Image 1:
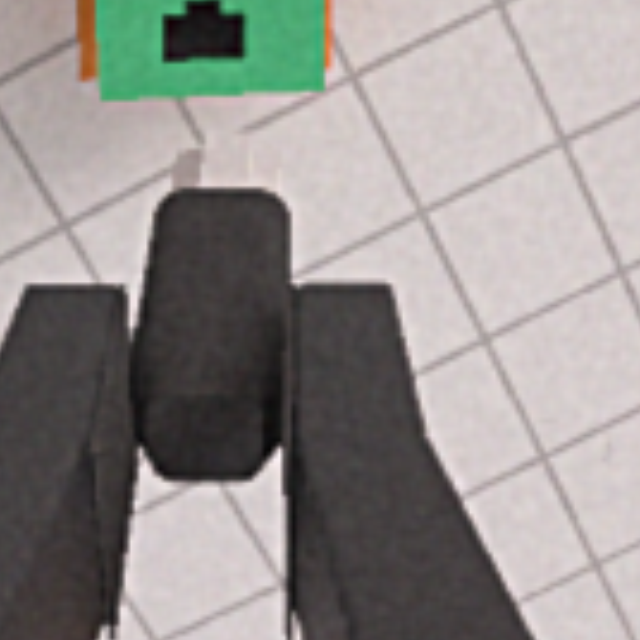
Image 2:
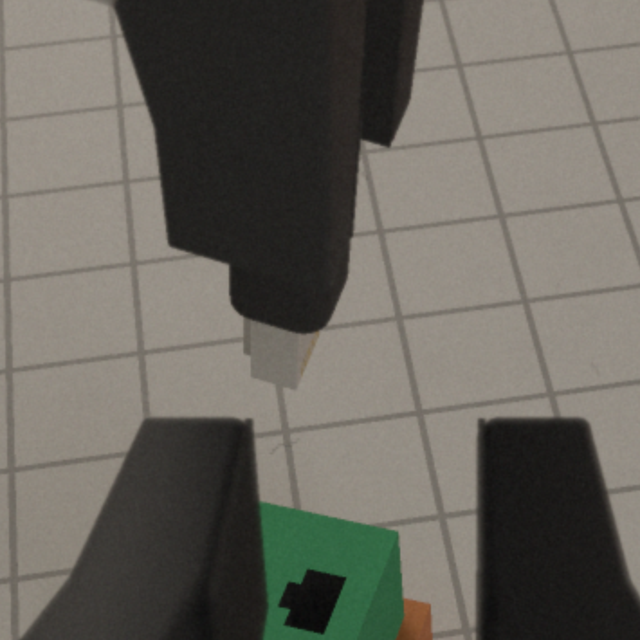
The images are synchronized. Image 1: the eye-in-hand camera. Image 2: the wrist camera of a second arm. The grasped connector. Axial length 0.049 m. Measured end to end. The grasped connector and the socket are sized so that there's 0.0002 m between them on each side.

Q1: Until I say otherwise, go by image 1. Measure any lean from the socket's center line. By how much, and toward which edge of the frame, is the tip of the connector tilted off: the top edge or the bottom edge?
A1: 8.7° toward the top edge

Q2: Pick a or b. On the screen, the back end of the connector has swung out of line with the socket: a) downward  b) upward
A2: a

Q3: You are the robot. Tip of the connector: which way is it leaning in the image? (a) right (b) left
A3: a

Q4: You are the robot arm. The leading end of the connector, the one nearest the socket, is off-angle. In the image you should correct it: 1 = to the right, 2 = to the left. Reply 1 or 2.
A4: 2

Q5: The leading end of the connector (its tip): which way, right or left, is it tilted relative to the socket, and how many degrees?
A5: Right, 5.9°
